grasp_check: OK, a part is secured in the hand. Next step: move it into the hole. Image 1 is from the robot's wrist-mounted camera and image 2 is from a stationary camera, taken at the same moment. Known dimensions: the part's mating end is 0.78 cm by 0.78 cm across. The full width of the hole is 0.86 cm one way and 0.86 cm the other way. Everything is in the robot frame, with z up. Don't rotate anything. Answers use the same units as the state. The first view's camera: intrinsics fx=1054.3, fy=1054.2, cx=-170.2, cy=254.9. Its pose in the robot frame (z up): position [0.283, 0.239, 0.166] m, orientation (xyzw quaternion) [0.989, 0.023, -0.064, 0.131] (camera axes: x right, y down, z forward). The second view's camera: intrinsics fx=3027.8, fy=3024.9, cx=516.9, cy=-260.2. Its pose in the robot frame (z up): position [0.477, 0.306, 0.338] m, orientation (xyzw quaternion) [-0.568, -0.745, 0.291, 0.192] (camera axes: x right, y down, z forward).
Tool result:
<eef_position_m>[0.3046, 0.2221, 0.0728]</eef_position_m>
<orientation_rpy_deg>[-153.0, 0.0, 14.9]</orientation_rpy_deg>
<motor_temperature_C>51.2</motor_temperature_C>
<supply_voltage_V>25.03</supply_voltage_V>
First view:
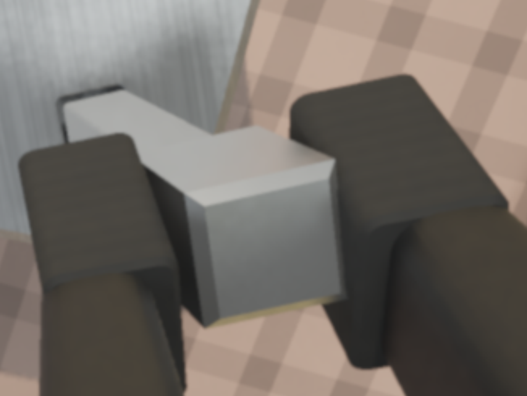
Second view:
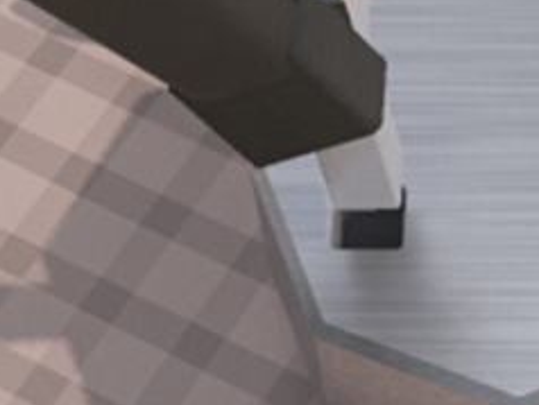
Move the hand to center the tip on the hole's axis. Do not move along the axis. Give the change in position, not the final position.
[0.0005, -0.0005, 0.0000]
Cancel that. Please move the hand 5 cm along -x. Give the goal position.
[0.2546, 0.2221, 0.0728]
